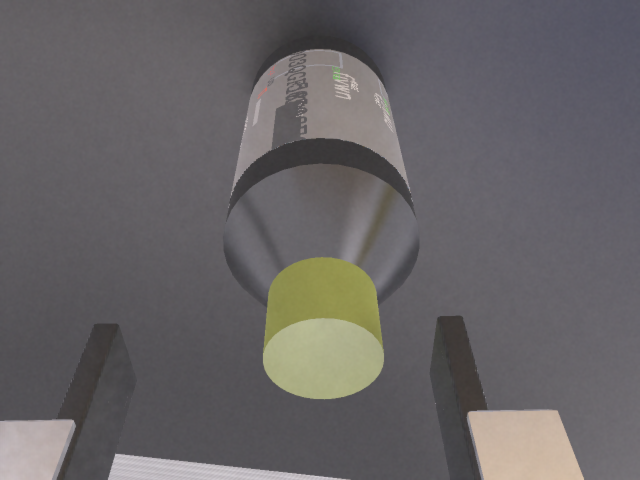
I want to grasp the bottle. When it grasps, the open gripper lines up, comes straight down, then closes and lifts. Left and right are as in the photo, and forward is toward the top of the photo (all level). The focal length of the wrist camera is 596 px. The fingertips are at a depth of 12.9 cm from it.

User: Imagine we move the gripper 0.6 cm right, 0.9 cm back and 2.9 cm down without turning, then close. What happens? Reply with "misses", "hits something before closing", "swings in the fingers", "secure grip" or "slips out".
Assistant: secure grip

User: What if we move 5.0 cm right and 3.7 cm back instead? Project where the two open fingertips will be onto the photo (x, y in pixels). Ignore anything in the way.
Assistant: (352, 448) and (611, 443)

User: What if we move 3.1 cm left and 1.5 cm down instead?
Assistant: (12, 307) and (290, 301)

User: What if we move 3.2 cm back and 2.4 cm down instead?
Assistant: (171, 364) and (406, 359)

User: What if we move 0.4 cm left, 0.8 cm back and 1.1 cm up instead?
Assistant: (103, 418) and (417, 411)

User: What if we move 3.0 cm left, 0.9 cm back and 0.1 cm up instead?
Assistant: (1, 386) and (295, 380)

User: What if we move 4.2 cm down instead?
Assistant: (166, 236) and (408, 230)

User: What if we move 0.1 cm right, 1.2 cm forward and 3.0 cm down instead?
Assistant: (152, 225) and (423, 219)
